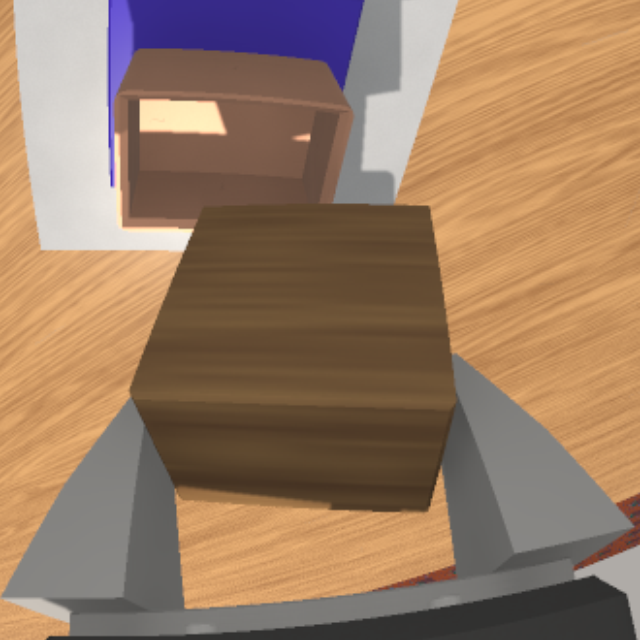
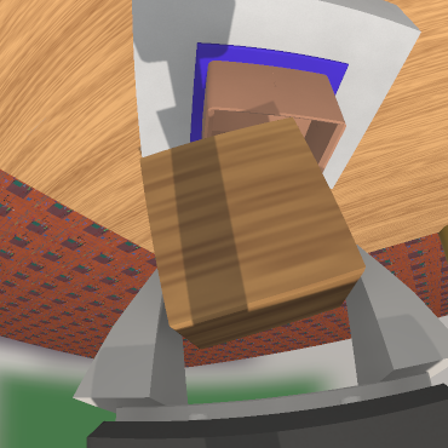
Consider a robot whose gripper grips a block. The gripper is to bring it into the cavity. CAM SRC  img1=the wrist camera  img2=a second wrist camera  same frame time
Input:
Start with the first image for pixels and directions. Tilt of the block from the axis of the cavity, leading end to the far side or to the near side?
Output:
far side
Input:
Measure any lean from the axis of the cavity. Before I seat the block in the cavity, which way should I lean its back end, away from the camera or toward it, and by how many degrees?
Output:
Away from the camera, by 3 degrees.
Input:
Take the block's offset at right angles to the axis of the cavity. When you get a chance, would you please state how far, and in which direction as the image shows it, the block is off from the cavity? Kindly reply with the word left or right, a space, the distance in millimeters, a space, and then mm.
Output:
right 20 mm
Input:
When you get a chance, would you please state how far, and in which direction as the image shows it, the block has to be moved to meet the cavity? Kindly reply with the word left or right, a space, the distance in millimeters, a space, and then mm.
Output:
left 20 mm
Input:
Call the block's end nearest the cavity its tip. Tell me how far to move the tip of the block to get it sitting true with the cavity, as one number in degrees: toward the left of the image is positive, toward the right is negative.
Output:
12°
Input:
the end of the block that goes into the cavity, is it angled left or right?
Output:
right
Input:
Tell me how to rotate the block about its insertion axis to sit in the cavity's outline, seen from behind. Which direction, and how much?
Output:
Clockwise, 14 degrees
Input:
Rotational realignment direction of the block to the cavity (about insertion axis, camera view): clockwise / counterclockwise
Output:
clockwise
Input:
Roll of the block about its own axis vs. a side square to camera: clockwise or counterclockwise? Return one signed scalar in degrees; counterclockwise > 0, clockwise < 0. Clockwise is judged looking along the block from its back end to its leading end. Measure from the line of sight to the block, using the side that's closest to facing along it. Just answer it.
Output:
8
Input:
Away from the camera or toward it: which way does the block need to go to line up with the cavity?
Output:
toward
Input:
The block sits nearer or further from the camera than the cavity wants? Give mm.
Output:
Further, 18 mm.
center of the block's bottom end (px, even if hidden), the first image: (318, 262)
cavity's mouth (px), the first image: (228, 168)
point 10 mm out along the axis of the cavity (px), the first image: (229, 187)
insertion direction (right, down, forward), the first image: [-0.11, -0.79, 0.60]
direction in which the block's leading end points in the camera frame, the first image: [0.11, -0.77, 0.63]
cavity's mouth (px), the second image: (270, 148)
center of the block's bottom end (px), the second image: (222, 166)
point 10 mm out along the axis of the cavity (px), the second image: (272, 164)
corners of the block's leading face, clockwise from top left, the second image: (142, 157), (288, 117), (286, 176), (169, 209)
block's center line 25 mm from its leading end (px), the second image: (240, 219)
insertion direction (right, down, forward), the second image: [-0.07, -0.91, 0.41]
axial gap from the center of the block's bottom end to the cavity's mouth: 24 mm
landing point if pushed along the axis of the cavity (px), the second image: (221, 125)
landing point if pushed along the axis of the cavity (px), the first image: (306, 211)
